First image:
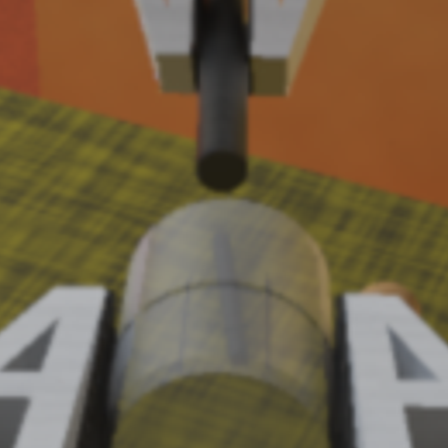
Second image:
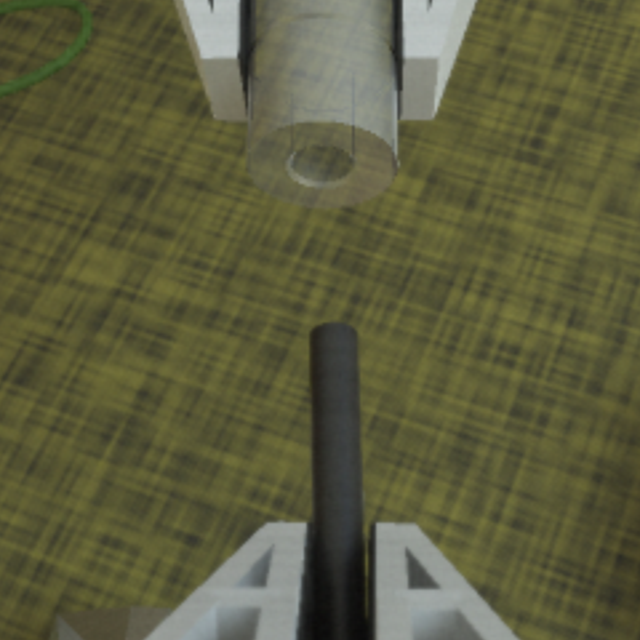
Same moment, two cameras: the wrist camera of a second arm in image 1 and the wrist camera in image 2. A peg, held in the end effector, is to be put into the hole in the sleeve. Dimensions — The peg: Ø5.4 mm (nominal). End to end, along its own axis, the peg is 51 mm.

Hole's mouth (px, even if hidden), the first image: x=228, y=288
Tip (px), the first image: x=221, y=171
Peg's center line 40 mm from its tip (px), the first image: x=225, y=10
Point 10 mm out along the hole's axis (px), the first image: x=231, y=232
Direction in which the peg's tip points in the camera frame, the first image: [0.02, 0.57, -0.82]
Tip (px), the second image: x=333, y=332
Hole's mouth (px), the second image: x=322, y=167
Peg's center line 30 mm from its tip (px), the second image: x=340, y=599
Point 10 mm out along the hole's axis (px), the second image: x=322, y=245
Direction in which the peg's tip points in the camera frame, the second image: [-0.03, -0.95, 0.31]
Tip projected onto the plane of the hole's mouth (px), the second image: x=333, y=163
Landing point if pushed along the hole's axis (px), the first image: x=213, y=280
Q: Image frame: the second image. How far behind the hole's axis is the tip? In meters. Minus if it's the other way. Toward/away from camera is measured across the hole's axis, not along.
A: -0.0008
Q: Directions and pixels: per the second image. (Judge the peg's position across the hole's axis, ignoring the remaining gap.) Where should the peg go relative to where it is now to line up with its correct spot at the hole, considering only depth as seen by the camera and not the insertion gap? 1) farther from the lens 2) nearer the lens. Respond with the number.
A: 1
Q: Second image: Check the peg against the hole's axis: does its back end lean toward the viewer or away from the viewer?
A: Toward
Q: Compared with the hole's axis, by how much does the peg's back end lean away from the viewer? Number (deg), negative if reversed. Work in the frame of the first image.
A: -3
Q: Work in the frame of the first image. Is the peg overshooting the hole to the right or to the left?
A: left
